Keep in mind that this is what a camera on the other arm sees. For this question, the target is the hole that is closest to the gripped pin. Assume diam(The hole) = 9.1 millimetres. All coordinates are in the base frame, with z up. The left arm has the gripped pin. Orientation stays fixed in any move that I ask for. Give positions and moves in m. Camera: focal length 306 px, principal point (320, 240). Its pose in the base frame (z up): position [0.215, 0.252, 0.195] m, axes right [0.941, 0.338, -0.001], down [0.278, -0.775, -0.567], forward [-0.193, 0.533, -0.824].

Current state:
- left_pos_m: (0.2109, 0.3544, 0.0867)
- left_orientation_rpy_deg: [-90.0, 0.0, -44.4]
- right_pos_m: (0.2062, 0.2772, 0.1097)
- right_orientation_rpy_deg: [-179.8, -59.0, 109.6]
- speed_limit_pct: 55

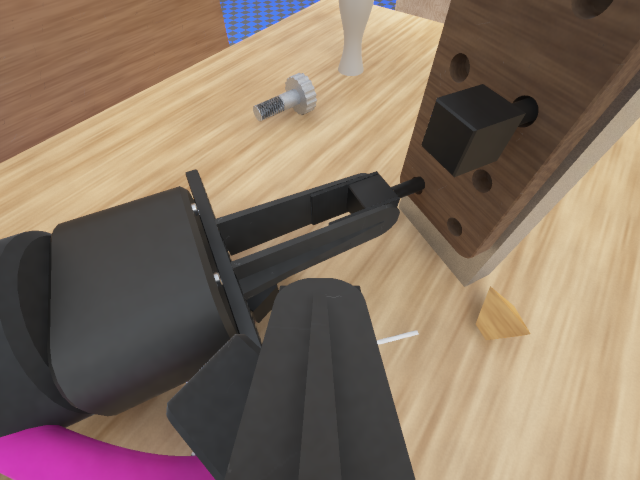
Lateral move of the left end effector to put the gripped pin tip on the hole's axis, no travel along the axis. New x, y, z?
(0.2096, 0.3556, 0.0831)
